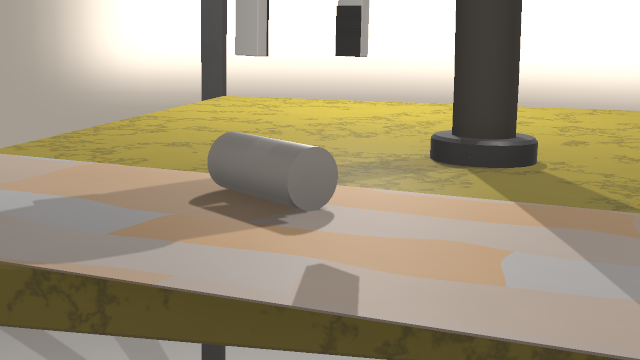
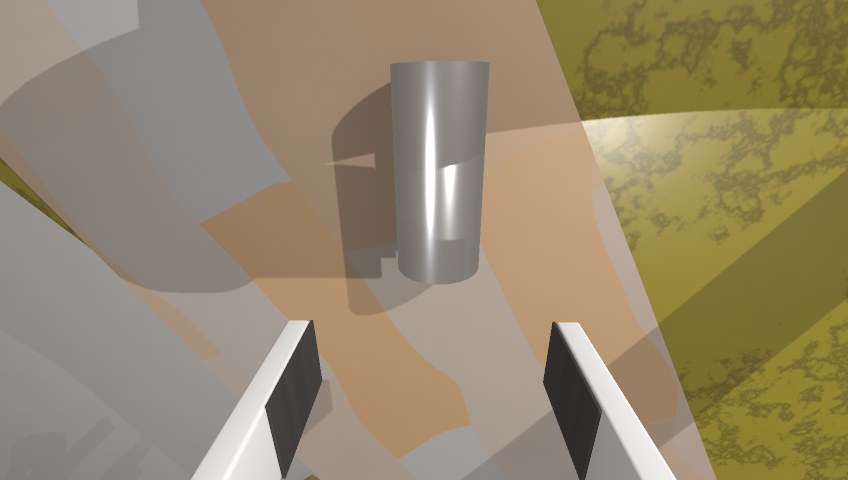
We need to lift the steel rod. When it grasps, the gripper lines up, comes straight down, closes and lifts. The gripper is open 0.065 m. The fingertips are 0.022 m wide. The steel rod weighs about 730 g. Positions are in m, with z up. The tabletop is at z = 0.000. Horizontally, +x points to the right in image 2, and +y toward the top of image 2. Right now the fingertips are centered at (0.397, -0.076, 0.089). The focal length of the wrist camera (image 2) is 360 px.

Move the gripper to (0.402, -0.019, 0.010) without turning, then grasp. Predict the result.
It's held firmly, and lifts cleanly.

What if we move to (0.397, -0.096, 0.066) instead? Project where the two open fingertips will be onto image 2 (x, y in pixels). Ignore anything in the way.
(342, 355) and (521, 357)

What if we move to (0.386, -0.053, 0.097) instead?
(252, 296) and (522, 297)

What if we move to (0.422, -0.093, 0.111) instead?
(401, 471) and (670, 475)

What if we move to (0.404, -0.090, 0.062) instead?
(362, 332) and (539, 334)
